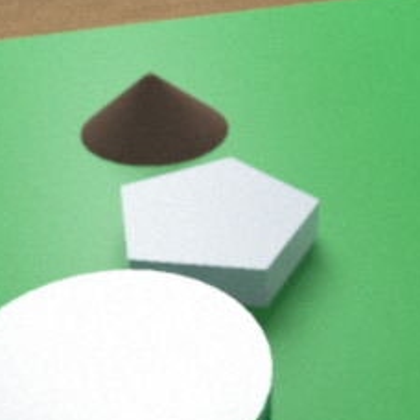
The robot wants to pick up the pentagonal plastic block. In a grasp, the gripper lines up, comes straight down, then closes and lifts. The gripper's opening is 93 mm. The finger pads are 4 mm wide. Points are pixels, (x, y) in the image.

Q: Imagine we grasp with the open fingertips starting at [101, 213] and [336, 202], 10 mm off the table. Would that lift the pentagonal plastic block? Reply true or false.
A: true
